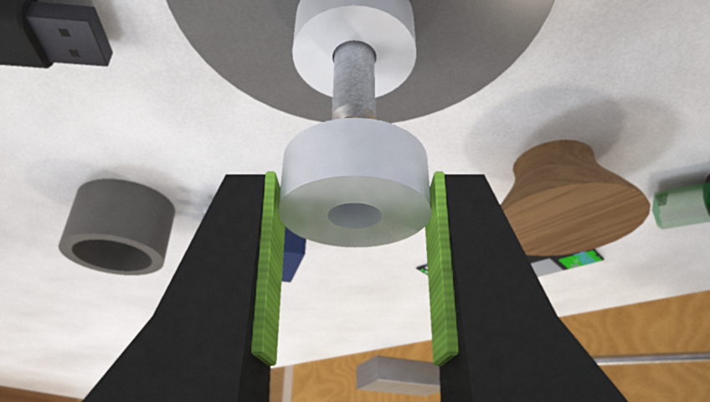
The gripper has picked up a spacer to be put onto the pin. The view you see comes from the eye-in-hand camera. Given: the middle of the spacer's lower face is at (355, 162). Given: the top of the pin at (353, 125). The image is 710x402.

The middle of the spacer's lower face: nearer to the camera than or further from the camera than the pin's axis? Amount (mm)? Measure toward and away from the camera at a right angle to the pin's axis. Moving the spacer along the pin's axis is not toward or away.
1 mm nearer
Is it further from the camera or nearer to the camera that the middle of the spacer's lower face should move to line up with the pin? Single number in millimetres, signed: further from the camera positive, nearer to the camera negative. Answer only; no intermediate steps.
1
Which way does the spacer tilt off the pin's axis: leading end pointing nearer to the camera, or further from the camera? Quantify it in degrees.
2 degrees nearer
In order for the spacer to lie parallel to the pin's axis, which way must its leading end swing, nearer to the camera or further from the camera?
further
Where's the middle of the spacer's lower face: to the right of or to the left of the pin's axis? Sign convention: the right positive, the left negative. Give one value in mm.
0
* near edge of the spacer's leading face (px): (356, 116)
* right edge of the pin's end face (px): (367, 125)
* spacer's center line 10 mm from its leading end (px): (354, 215)
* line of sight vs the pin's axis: 50 degrees
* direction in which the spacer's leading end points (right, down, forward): [0.01, -0.87, 0.49]
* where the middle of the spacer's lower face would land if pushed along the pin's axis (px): (355, 122)
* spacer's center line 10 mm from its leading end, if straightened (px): (354, 214)
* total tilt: 2 degrees
